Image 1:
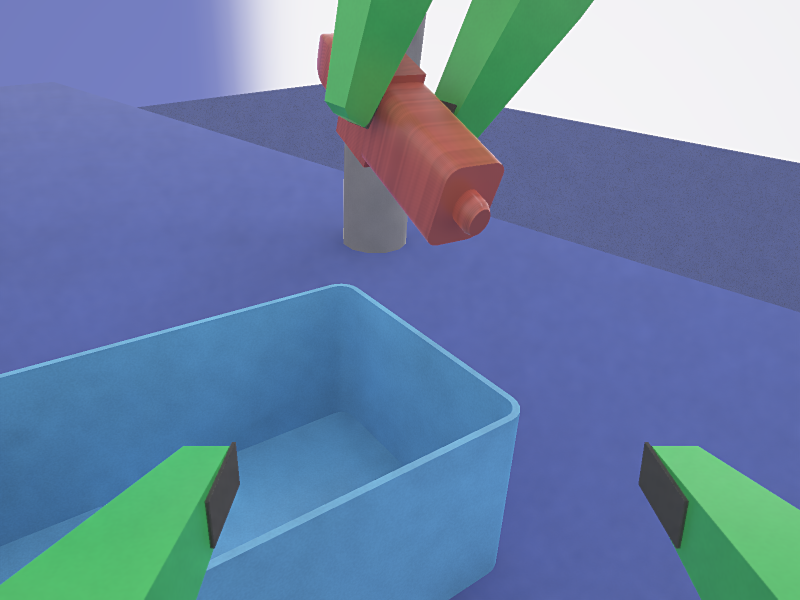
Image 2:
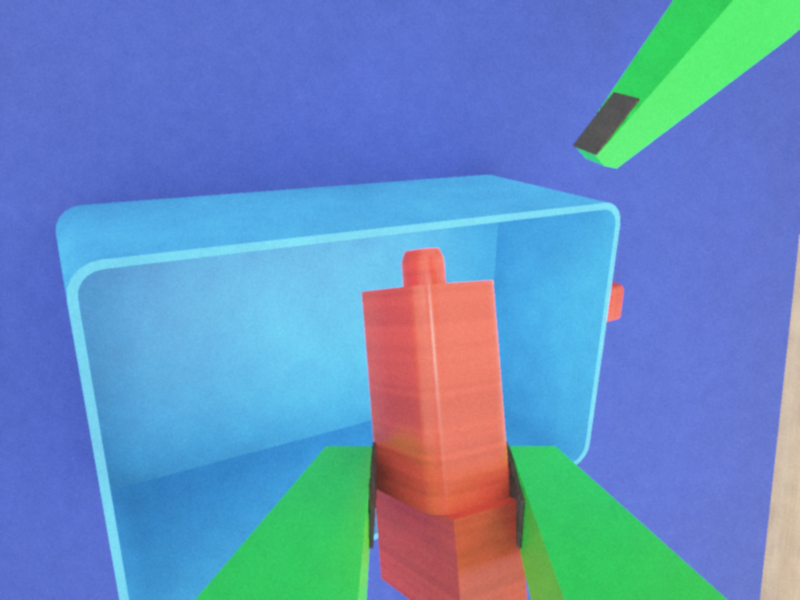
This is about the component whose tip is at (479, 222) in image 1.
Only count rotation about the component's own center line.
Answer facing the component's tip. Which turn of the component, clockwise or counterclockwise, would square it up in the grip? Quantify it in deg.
Clockwise, 29°
